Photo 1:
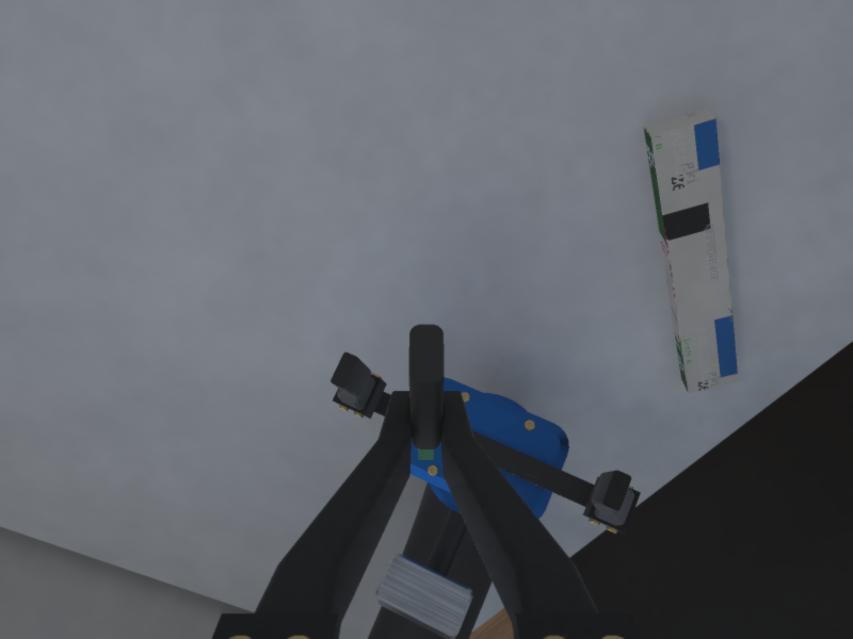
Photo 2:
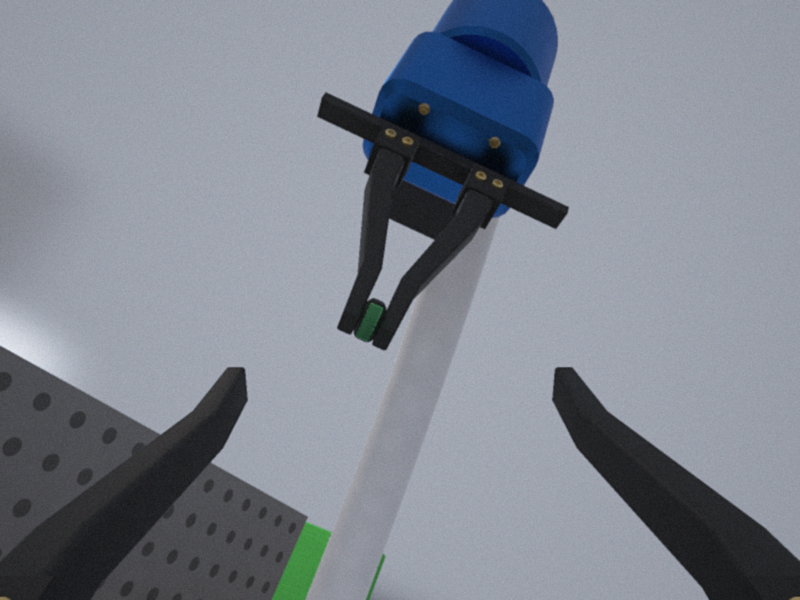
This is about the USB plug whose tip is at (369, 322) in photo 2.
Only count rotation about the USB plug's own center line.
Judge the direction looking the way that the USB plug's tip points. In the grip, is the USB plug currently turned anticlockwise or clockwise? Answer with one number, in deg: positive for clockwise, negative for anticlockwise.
0
